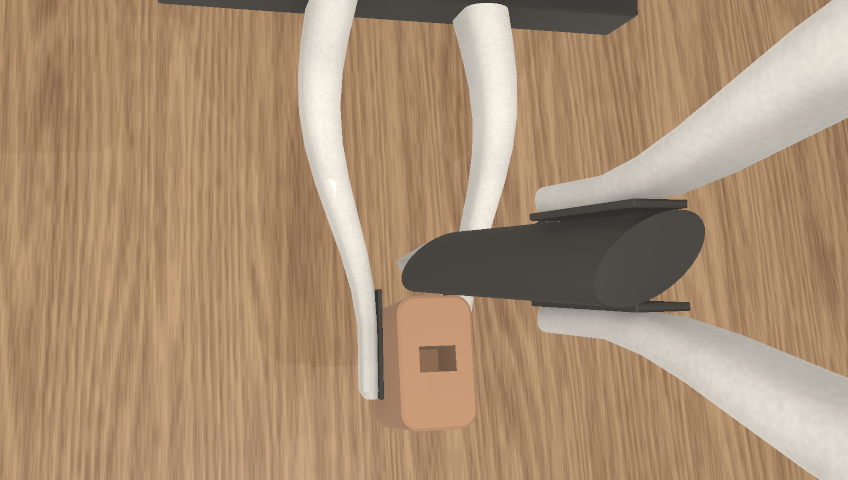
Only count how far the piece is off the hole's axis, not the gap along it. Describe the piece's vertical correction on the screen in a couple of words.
Move it down

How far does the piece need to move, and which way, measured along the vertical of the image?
22.1 mm toward the bottom

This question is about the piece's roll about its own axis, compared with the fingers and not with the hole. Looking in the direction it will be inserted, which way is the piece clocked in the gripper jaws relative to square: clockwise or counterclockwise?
Counterclockwise

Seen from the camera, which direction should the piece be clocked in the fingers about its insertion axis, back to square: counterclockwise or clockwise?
clockwise

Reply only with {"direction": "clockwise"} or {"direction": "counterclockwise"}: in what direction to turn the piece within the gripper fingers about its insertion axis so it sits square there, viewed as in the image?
{"direction": "clockwise"}

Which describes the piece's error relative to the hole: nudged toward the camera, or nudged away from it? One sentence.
It's nudged toward the camera.

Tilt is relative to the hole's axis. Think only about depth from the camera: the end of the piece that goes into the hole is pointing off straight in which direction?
Toward the camera

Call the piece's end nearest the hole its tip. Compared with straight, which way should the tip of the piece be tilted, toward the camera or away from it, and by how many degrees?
Away from the camera, 2°

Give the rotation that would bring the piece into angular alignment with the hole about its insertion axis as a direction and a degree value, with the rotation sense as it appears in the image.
clockwise 30 deg

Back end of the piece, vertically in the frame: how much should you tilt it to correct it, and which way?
10°, up

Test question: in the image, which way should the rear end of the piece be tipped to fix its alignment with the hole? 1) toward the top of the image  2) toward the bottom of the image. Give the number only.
1

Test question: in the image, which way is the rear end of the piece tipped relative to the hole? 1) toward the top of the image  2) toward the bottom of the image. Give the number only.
2
